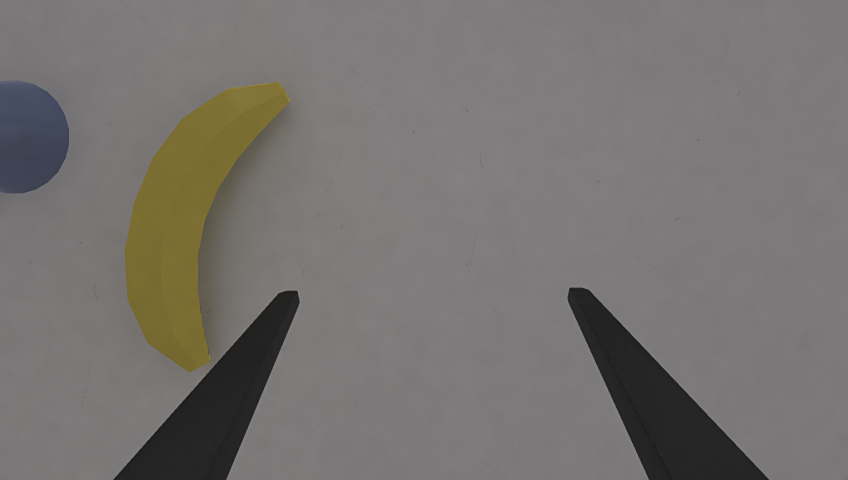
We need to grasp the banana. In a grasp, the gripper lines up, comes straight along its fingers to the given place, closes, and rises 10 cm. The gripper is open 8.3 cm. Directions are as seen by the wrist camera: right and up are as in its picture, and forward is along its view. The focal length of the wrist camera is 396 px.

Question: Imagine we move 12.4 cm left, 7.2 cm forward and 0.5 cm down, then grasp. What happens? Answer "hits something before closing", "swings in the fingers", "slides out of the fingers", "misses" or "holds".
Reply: holds

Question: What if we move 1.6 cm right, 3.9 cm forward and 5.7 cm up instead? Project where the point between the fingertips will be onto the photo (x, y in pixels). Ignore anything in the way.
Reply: [468, 140]

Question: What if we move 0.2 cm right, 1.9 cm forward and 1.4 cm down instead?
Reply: [438, 325]

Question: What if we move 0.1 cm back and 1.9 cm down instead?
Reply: [432, 357]

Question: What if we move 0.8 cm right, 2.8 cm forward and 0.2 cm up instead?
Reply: [452, 279]
